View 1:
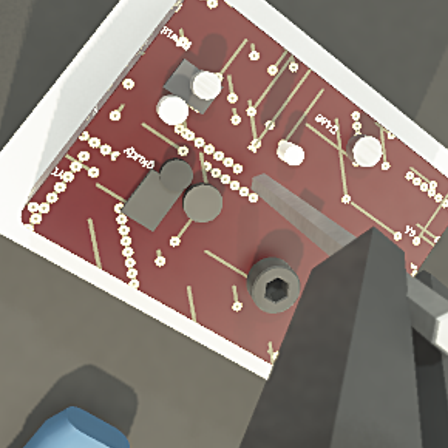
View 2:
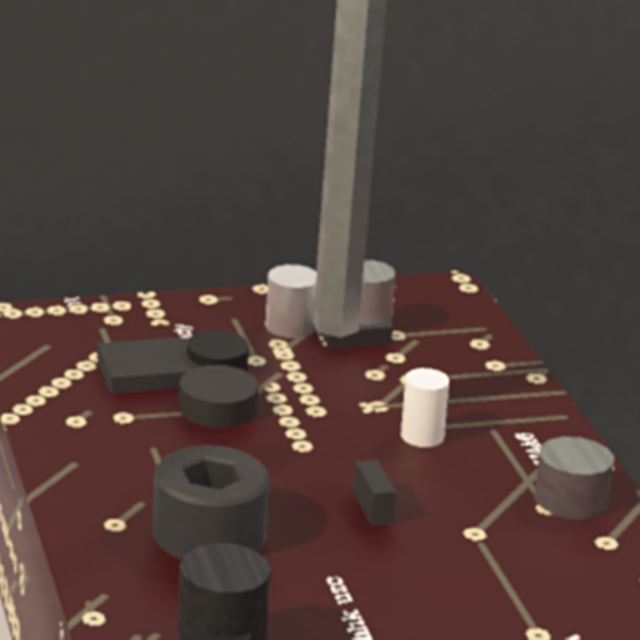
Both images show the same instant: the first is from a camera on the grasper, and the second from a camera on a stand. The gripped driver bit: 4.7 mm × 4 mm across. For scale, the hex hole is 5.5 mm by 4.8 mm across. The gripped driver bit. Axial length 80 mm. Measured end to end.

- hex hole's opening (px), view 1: (277, 290)
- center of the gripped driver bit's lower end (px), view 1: (261, 184)
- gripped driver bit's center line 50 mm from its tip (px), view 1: (346, 250)
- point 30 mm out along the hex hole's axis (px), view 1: (318, 347)
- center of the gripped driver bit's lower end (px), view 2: (335, 328)
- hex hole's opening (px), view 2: (211, 472)
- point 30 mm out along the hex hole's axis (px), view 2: (224, 174)
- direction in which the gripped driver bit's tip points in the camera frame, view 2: [0.00, 0.92, 0.40]
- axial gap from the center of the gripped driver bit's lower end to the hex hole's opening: 4.4 mm
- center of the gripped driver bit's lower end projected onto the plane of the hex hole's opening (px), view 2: (332, 367)
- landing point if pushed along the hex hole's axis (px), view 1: (256, 180)
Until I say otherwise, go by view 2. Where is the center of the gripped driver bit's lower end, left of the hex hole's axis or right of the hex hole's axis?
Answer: right
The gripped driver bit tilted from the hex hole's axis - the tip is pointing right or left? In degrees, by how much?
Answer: left, 1°
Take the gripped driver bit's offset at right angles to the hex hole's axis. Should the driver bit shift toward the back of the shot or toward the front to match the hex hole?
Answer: Toward the front
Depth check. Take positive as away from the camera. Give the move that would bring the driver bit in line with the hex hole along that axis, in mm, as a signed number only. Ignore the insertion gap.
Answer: -21.7
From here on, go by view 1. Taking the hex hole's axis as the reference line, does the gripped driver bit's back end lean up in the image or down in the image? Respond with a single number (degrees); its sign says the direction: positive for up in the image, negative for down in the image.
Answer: 1
